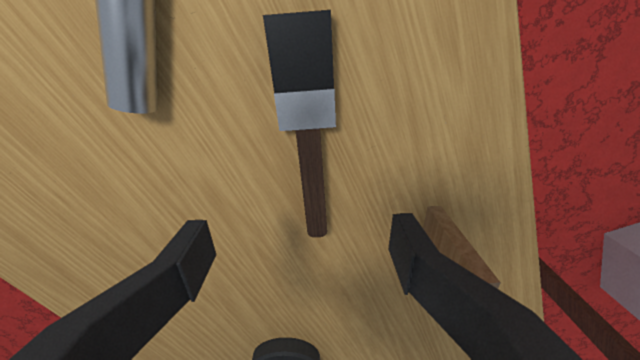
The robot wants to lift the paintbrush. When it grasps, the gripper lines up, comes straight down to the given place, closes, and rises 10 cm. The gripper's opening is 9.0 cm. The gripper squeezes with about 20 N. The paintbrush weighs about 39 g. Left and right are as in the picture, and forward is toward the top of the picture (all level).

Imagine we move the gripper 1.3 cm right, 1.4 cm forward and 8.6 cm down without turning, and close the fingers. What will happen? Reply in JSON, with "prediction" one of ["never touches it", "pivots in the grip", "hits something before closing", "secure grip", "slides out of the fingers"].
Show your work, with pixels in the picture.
Open fingertips: [265, 149] and [380, 145]
Their height above the table: 0.5 cm
Way in: clear.
The fingers overlap it by 0.7 cm from their tips.
Width at the pads: 2.0 cm
Once gripped, the pads press on it head-on.
Weight: about 39 g
Center of mass: [307, 126], 1.7 cm horizontally from the middle of where it's gripped
The pads can hold that.
Answer: {"prediction": "secure grip"}

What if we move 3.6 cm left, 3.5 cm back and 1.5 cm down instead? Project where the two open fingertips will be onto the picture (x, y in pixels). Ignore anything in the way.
[173, 265] and [318, 260]

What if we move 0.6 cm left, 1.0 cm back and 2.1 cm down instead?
[218, 227] and [369, 222]

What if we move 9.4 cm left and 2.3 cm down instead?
[63, 212] and [218, 207]

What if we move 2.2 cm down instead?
[225, 212] and [379, 207]
